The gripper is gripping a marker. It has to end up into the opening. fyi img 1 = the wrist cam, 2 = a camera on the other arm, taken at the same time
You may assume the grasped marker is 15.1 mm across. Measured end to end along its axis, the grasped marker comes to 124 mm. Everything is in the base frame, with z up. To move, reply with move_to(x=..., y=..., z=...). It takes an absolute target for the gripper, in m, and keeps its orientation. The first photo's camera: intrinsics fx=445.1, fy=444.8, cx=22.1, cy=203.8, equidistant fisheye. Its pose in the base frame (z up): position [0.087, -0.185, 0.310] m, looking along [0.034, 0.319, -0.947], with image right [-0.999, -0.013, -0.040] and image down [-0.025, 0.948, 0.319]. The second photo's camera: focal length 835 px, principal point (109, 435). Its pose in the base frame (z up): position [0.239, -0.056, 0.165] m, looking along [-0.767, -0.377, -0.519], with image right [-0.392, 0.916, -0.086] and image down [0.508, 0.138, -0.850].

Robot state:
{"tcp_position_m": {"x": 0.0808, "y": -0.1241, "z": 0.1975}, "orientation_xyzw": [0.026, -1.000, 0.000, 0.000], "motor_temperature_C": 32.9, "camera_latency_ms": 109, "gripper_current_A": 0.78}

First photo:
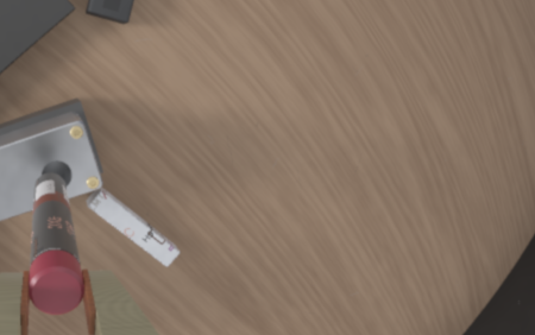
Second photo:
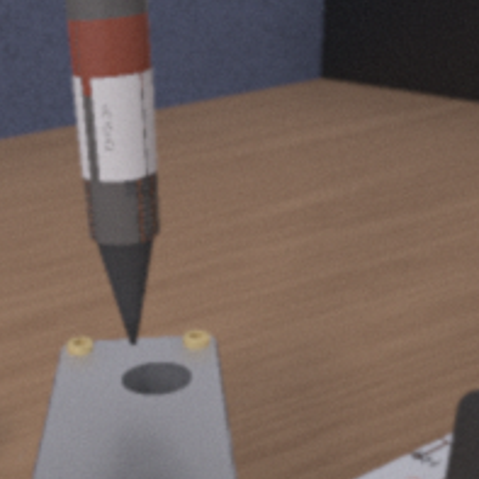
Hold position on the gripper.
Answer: move_to(x=0.0808, y=-0.1241, z=0.1975)
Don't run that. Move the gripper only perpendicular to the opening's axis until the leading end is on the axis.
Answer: move_to(x=0.0763, y=-0.1208, z=0.1975)
